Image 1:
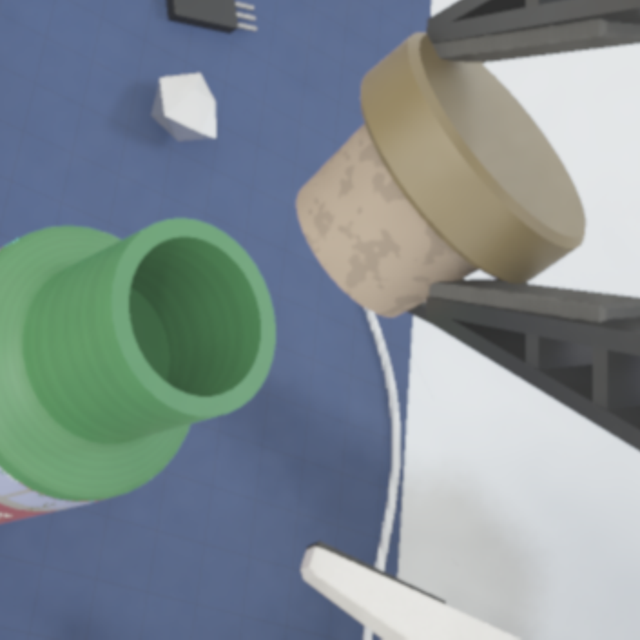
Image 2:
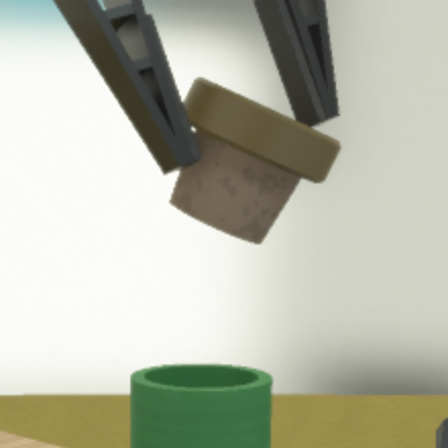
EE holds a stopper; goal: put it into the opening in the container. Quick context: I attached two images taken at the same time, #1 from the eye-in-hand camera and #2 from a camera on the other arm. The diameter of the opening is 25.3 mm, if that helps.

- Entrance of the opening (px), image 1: (197, 315)
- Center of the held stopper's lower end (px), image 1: (353, 249)
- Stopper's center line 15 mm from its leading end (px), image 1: (435, 185)
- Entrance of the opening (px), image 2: (201, 376)
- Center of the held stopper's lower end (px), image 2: (215, 222)
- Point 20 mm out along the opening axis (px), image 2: (203, 284)
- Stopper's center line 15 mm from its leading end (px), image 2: (245, 158)
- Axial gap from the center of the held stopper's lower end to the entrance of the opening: 34 mm
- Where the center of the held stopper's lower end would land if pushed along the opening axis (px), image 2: (210, 377)
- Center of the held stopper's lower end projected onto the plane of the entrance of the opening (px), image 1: (207, 306)
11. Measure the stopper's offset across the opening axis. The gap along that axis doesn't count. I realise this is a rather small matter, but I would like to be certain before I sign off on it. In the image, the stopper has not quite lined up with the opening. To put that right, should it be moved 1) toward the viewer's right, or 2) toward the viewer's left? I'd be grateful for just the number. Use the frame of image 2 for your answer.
2
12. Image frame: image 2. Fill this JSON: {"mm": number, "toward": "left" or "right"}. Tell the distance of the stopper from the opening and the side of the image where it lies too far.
{"mm": 2, "toward": "right"}
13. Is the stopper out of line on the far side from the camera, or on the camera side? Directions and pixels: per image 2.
On the camera side, 1 mm.
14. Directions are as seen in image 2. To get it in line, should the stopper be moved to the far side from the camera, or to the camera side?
To the far side from the camera, 1 mm.
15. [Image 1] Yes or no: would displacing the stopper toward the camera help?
Yes
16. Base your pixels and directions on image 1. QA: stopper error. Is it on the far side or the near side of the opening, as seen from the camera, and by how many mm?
Far side, 2 mm
